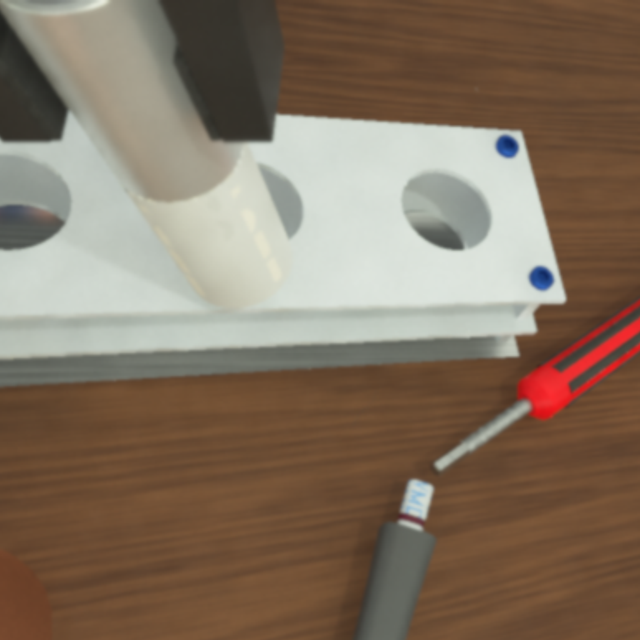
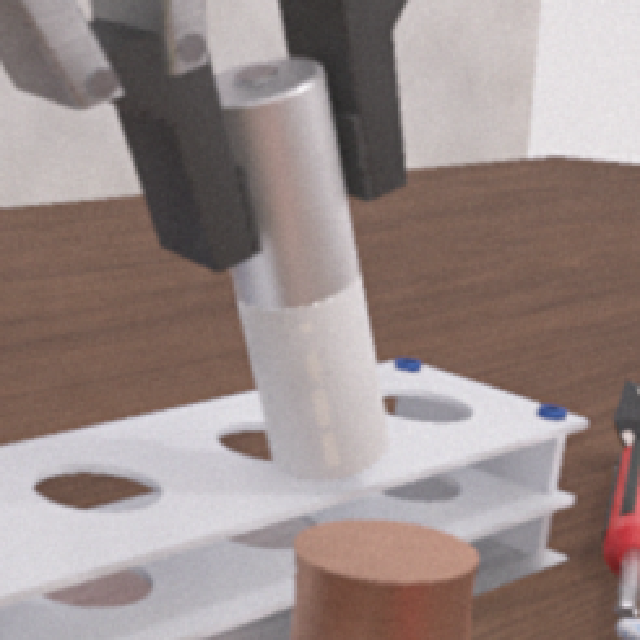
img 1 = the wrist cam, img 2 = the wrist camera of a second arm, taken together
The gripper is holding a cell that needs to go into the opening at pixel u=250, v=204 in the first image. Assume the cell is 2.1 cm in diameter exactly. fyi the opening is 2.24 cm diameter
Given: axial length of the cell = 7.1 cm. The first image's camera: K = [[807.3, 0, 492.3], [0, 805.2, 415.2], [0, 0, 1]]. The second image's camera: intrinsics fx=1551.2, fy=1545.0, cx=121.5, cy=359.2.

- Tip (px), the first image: (240, 262)
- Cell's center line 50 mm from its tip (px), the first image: (136, 73)
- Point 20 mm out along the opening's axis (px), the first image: (260, 144)
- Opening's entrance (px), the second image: (274, 442)
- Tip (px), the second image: (331, 449)
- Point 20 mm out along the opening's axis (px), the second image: (286, 340)
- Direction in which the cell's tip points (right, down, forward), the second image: [0.23, 0.86, 0.45]
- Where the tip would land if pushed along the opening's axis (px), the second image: (327, 474)
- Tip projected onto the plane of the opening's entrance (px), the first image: (238, 274)
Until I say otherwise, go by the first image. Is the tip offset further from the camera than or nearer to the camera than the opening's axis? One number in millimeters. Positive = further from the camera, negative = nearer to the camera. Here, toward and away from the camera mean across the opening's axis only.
-17.4
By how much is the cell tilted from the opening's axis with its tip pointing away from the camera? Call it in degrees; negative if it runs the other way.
1
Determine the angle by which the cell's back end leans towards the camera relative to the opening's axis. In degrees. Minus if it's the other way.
1
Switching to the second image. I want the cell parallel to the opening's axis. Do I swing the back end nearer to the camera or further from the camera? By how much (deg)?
Further, 14°
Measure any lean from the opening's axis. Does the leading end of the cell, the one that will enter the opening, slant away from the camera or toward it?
away
